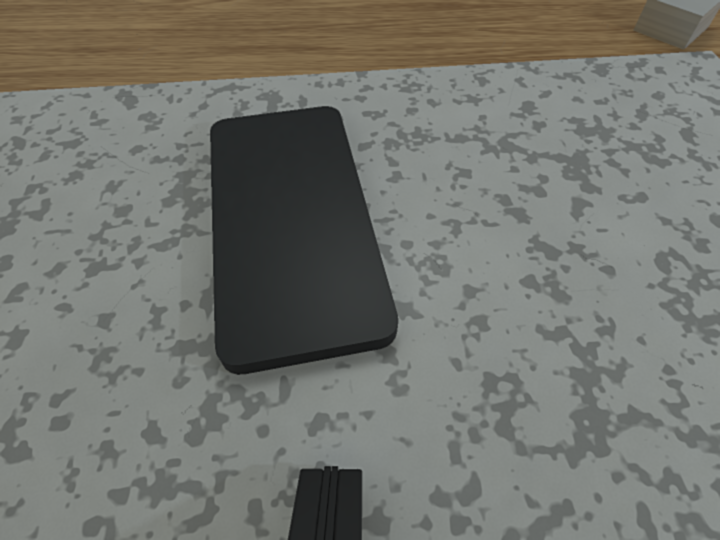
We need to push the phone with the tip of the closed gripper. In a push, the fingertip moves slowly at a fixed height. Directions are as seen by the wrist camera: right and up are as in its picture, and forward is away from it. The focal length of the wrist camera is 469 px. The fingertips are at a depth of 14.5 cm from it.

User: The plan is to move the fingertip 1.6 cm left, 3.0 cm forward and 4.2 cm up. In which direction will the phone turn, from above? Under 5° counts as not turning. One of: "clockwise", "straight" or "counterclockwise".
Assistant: straight
